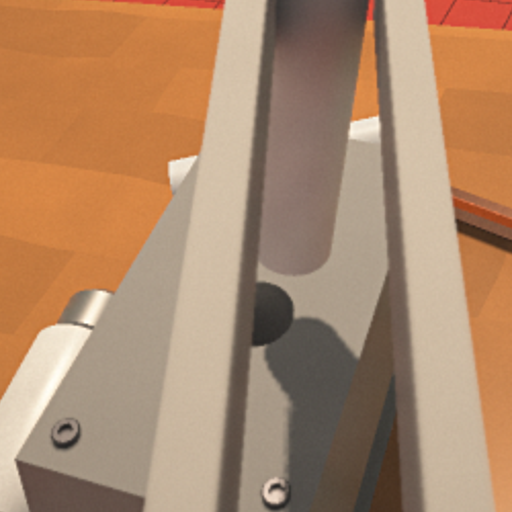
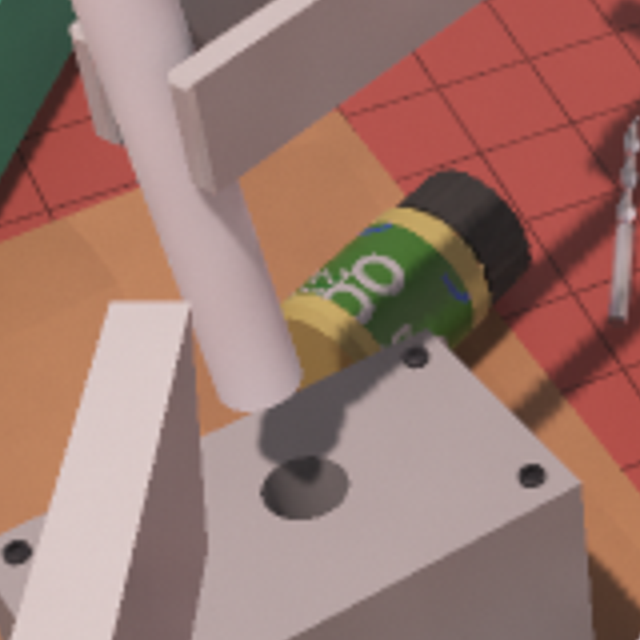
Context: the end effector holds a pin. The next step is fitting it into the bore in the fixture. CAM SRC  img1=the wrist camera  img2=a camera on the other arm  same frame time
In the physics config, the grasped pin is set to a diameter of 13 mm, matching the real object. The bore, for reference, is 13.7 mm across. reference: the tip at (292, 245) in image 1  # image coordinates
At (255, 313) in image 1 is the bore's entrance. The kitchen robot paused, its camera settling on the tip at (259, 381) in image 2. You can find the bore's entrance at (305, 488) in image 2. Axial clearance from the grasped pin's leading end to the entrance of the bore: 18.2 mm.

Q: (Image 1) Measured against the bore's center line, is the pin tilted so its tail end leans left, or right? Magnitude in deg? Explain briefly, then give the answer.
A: Tip at (292, 245)
30 mm back along its center line: (310, 100)
If it were straight, that would be at (289, 106)
The difference has a component of 20.9 px right
At about 6.74 px/mm, that's 20.9 / 6.74 = 3.1 mm
Its tail end leans asin(3.1 / 30) = 6° that way, so its tip points left
Answer: 6 deg right

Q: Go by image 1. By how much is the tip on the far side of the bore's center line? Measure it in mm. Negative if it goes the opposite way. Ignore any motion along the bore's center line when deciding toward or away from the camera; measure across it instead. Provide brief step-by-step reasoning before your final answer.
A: Image 1: tip at (292, 245), bore at (255, 313)
Image 2: tip at (259, 381), bore at (305, 488)
Let g be the gap along the axis, d the offset away from image 1's camera, and s the offset to the right in image 1
s ≈ 6.6 mm
In image 1 it looks 9.9 mm out along the axis: 0.61 g + 0.79 d - 0.02 s = 9.9
In image 2 it looks 17.0 mm out along the axis: 0.71 g - 0.48 d + 0.52 s = 17.0
Solving: g = 18.2 mm, d = -1.4 mm
Answer: -1.4

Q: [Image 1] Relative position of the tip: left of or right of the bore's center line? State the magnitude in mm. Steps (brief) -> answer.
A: Tip at (292, 245), bore at (255, 313)
Gap along the axis ≈ 18.2 mm
Pushed straight in, it lands at (293, 317)
Its miss has a component of 38.0 px right
Scale that way ≈ 5.78 px/mm
Offset = 38.0 / 5.78 = 6.6 mm
Answer: 6.6 mm right

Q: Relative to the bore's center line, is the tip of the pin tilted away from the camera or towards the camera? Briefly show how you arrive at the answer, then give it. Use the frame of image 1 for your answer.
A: If it were straight, the pin would be seen about 41° from end-on
It's seen about 44° from end-on
Its tail end leans 44 - 41 = 3° away from the camera, so its tip points towards the camera
Answer: Towards

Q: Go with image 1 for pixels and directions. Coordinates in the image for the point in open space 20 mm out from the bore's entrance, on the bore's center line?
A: (251, 233)

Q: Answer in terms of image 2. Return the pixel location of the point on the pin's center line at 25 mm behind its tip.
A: (214, 253)

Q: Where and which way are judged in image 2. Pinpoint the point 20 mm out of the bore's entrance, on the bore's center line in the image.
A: (286, 394)

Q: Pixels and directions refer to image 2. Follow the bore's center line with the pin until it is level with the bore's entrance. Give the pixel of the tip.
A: (278, 467)

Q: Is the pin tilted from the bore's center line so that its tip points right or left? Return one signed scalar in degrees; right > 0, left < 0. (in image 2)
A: 6

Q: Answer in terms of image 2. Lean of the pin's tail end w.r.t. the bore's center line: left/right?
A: Left

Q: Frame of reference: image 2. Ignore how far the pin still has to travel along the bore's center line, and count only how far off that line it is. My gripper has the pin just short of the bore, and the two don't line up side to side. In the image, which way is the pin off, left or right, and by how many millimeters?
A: Left, 3.4 mm

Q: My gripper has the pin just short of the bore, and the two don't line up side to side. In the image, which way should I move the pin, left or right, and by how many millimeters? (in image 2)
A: Right, 3.4 mm

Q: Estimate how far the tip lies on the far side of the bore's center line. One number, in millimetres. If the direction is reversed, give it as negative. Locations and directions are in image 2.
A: 5.8
